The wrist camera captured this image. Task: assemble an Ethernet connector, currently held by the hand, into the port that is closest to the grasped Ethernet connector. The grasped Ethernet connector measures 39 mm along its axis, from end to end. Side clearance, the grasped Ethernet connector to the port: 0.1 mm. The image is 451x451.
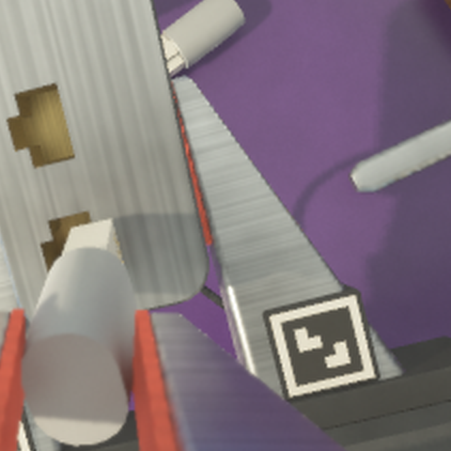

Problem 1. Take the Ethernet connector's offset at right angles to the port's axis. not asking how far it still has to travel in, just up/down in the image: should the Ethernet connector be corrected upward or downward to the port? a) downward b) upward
b

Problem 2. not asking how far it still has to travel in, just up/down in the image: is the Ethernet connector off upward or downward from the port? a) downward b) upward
a

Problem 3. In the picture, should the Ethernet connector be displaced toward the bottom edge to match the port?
No

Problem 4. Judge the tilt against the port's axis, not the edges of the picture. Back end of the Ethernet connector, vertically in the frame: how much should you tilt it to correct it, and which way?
9°, up

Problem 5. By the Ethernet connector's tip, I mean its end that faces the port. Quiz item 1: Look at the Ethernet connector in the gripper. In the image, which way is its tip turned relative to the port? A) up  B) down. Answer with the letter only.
A

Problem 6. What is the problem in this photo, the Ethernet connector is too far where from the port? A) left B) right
B

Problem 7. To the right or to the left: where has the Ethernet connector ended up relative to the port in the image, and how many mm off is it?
To the right, 3.9 mm

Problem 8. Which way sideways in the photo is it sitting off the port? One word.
right

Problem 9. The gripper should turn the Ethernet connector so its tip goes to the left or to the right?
So the tip goes to the left.

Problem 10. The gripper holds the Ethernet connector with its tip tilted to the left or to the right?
The tip is tilted to the right.
